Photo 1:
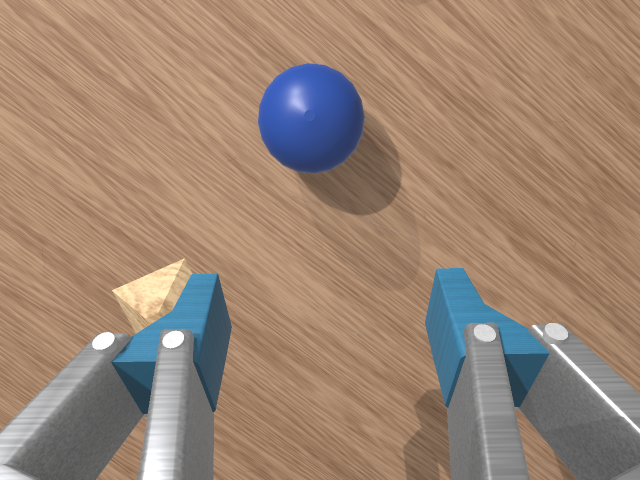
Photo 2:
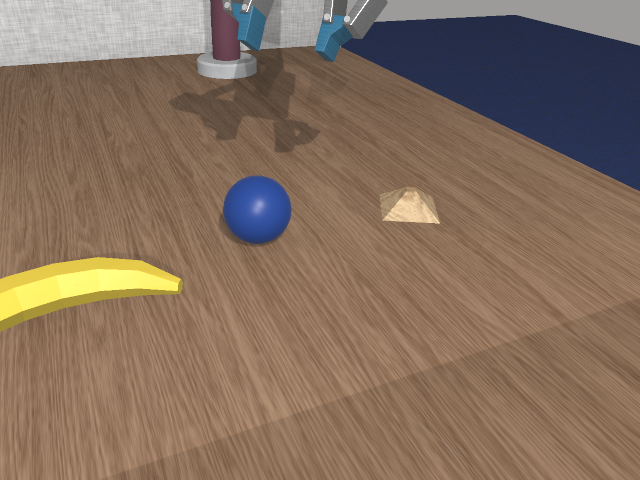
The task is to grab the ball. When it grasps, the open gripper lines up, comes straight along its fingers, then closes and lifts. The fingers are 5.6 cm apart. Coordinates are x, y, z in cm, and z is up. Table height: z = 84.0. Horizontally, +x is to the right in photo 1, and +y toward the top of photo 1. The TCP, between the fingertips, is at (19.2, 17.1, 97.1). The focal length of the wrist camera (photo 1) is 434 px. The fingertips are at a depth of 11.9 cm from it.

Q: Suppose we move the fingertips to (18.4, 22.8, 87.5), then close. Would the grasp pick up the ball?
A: Yes

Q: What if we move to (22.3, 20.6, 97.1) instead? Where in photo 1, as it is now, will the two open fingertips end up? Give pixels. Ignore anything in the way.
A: (340, 173) and (558, 167)

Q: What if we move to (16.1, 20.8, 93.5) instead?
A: (152, 163) and (316, 159)

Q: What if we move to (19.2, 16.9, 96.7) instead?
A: (228, 305) and (426, 300)

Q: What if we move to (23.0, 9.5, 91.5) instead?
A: (347, 426) and (477, 424)

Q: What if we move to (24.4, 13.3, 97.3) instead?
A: (408, 433) and (605, 430)

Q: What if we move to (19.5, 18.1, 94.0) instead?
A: (252, 245) and (418, 241)

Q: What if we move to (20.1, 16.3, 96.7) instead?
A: (259, 325) and (454, 321)
